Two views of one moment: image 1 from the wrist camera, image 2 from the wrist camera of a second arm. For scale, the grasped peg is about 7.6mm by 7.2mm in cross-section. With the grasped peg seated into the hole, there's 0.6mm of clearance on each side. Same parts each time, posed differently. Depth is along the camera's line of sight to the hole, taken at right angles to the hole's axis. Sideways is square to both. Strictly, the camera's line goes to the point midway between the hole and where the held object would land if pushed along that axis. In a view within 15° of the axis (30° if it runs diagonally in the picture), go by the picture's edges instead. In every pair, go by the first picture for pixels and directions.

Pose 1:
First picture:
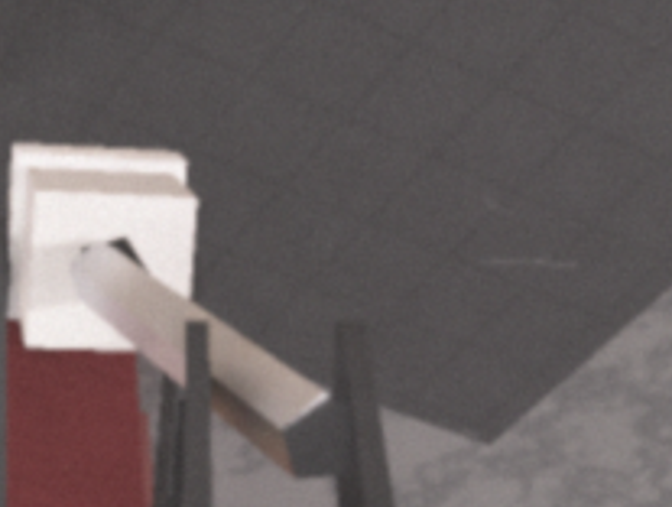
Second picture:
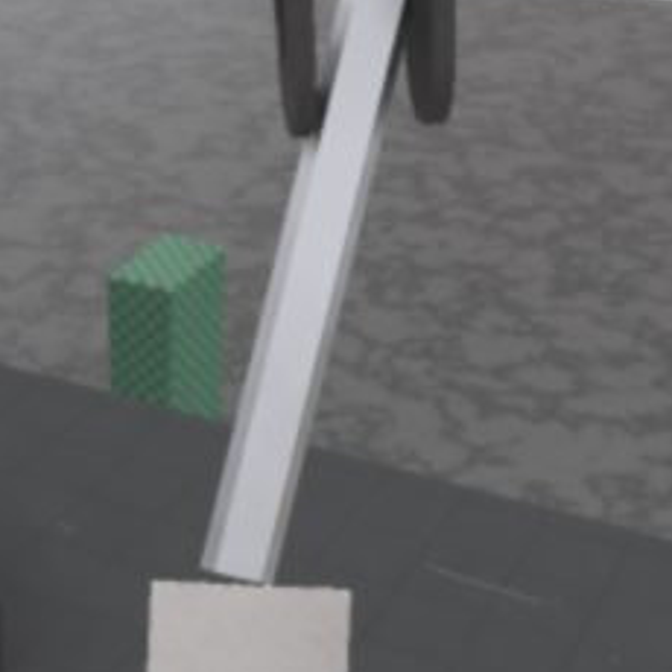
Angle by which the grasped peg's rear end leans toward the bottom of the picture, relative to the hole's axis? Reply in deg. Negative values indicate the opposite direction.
0.7

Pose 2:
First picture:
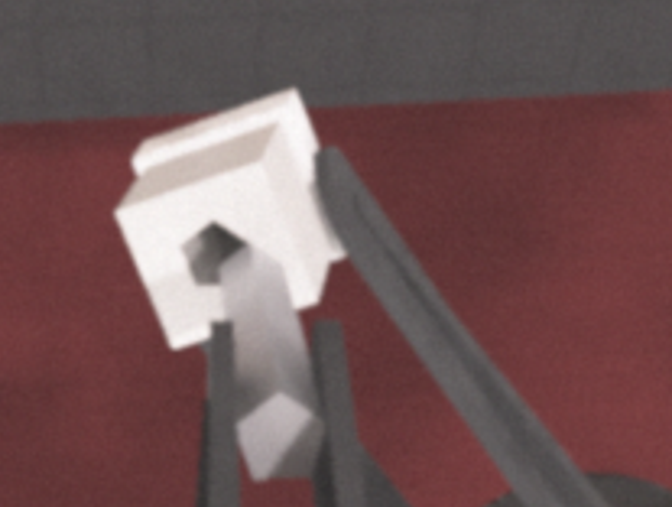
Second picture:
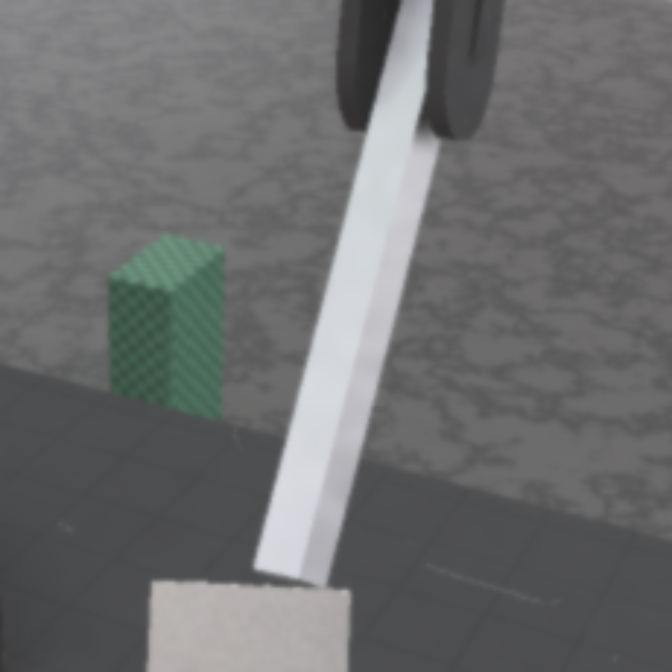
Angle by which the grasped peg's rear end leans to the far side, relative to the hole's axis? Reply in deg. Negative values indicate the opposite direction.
-11.2

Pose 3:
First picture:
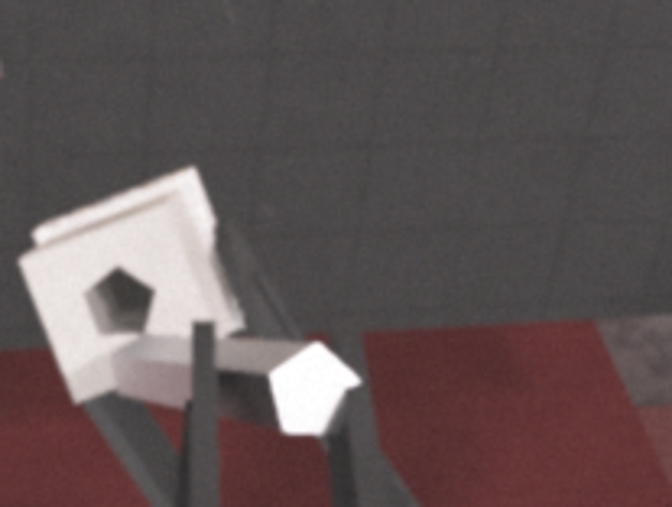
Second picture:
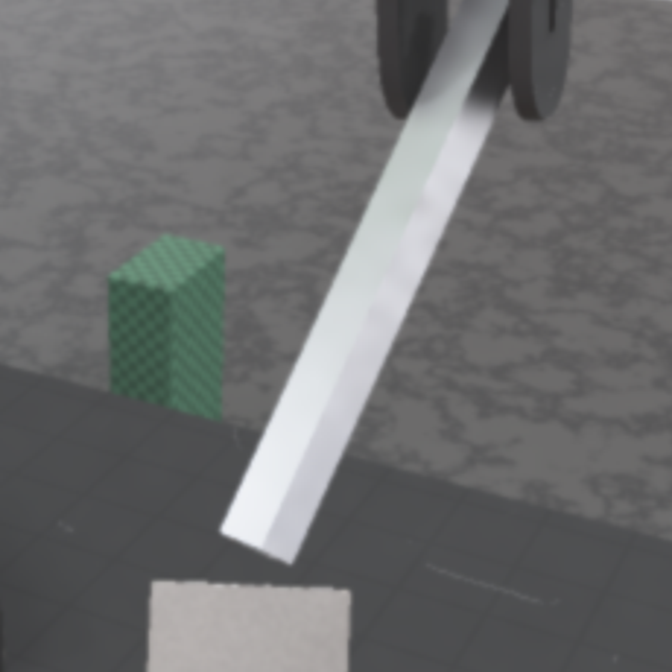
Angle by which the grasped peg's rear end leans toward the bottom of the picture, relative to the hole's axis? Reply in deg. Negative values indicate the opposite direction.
-9.5

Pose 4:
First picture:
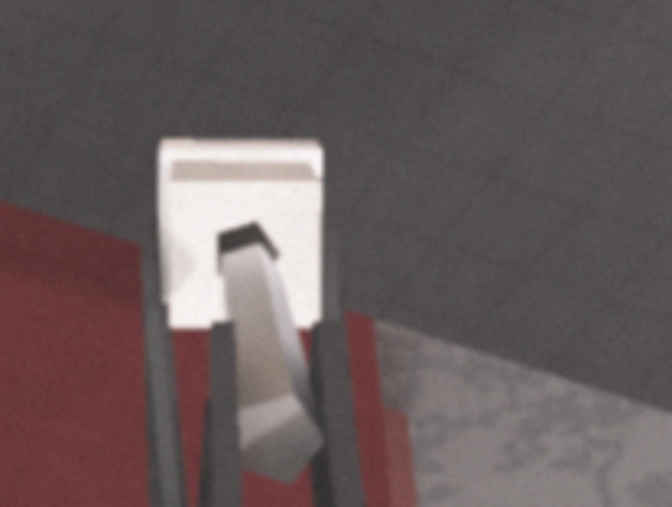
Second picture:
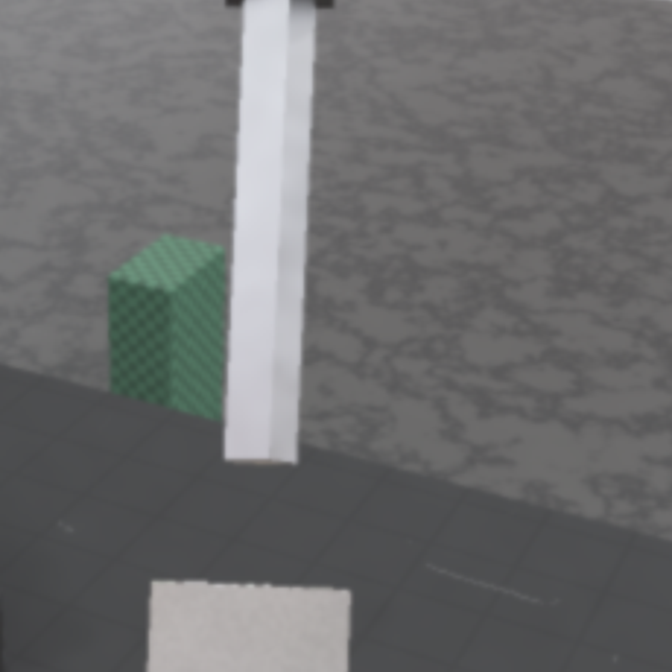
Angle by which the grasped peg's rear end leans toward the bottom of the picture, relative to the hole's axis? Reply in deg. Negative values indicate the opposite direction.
0.0

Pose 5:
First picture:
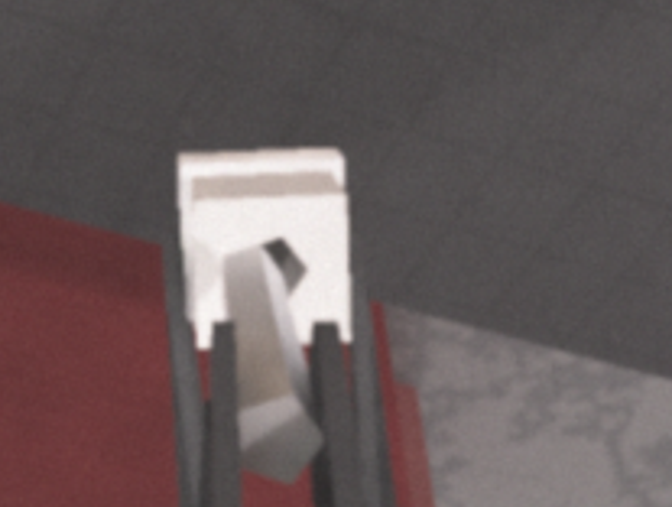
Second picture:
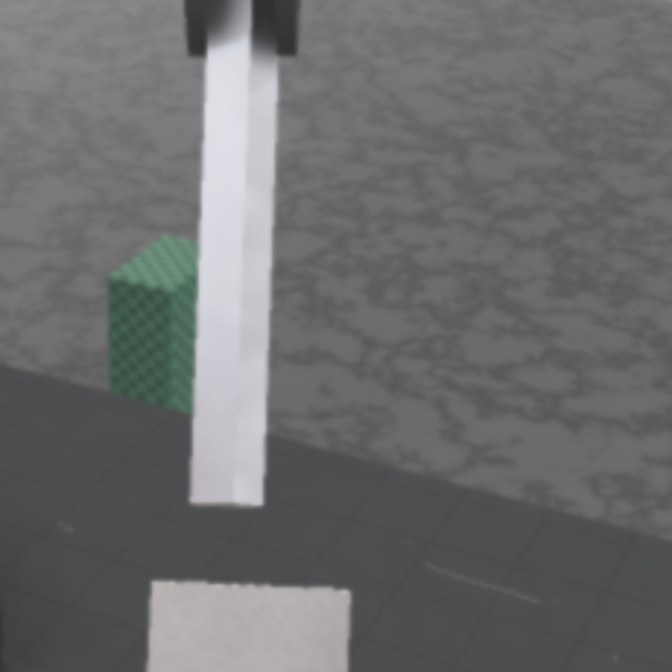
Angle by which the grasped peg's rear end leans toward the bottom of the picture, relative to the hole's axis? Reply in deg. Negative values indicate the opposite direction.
-0.6

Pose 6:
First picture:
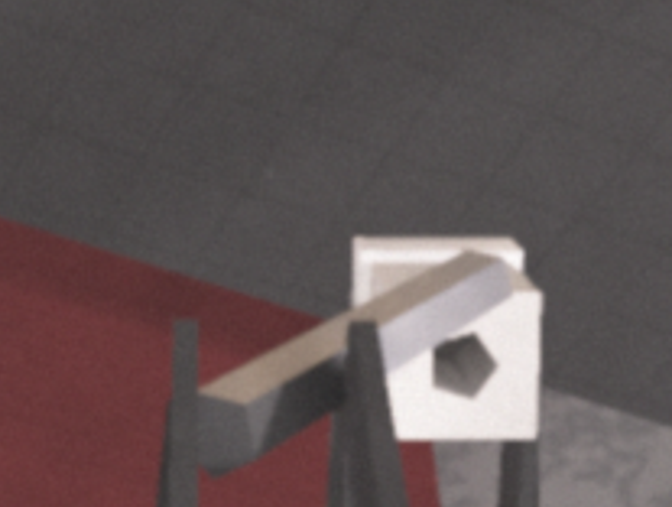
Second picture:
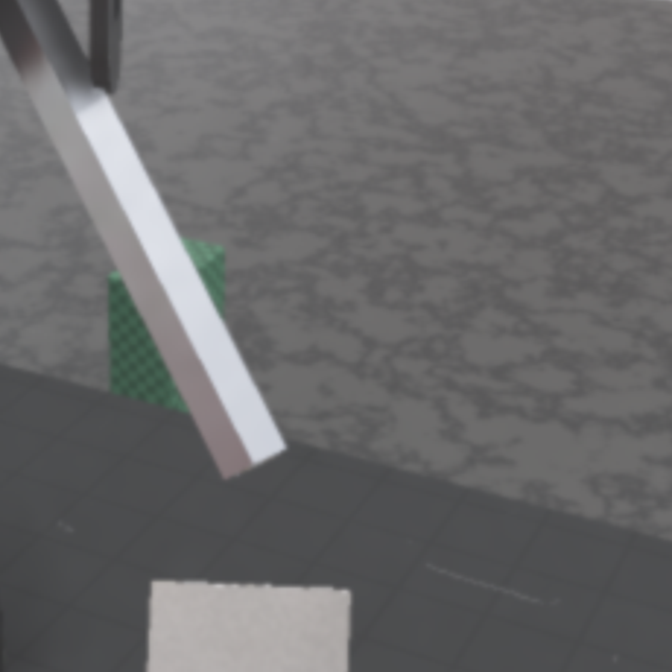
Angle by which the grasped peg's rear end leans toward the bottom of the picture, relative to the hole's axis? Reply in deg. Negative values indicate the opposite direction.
0.8
